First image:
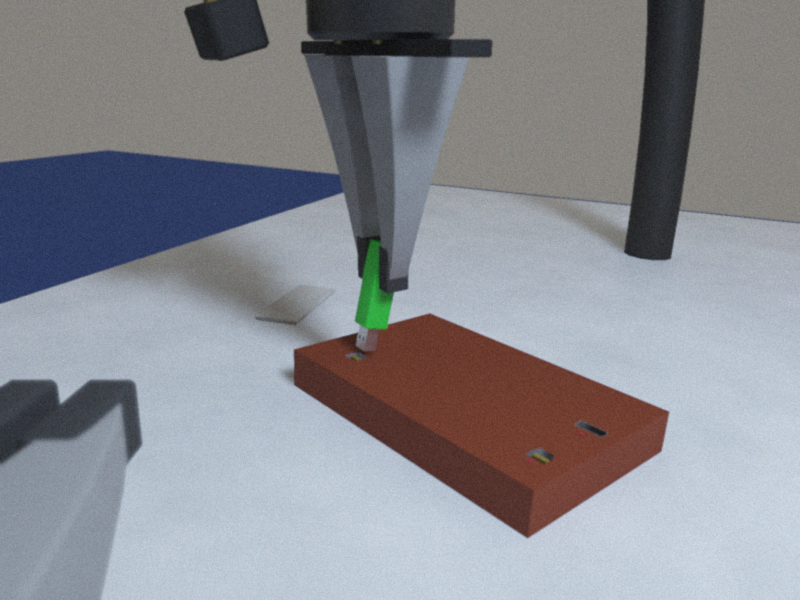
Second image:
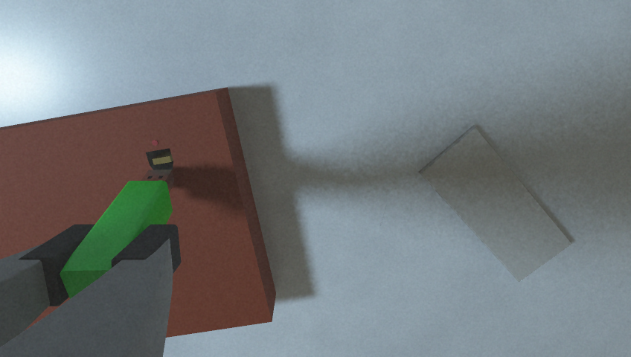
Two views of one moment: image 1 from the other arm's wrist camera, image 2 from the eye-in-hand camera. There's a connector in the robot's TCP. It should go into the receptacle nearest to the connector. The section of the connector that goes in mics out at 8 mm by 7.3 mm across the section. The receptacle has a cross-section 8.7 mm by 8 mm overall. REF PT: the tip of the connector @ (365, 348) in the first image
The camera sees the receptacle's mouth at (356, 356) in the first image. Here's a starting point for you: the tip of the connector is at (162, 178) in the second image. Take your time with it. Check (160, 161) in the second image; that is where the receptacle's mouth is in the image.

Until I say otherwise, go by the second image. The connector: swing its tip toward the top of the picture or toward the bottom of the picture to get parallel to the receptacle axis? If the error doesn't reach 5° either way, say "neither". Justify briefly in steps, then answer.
Tip at (162, 178)
30 mm back along its center line: (129, 230)
If it were straight, that would be at (123, 212)
The difference has a component of 19.0 px toward the bottom of the picture
At about 3.31 px/mm, that's 19.0 / 3.31 = 5.7 mm
Its tail end leans asin(5.7 / 30) = 11° that way, so its tip points toward the top of the picture
Answer: down
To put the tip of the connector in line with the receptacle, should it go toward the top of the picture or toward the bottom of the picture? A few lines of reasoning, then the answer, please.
Tip at (162, 178), receptacle at (160, 161)
Gap along the axis ≈ 2.6 mm
Pushed straight in, it lands at (165, 176)
Its miss has a component of 15.3 px toward the bottom of the picture
Scale that way ≈ 2.72 px/mm
Offset = 15.3 / 2.72 = 5.6 mm
Answer: up
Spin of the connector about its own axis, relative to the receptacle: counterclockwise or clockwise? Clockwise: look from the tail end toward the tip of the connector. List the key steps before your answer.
Across its tip, its midline runs from (151, 178) to (174, 178)
Matched to the receptacle, that would run from (151, 180) to (173, 176)
So it's rolled about 10° clockwise
Answer: clockwise
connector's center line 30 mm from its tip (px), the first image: (377, 289)
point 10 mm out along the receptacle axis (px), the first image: (357, 337)
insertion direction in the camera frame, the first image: [-0.05, 0.95, 0.32]
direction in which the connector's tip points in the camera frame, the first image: [-0.19, 0.96, 0.20]
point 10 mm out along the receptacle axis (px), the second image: (149, 169)
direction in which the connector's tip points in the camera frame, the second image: [-0.03, -0.49, 0.87]
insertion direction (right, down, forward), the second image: [-0.01, -0.31, 0.95]
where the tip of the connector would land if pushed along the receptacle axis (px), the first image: (365, 353)
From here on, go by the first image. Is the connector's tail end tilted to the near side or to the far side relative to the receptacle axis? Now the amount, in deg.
far side, 7°
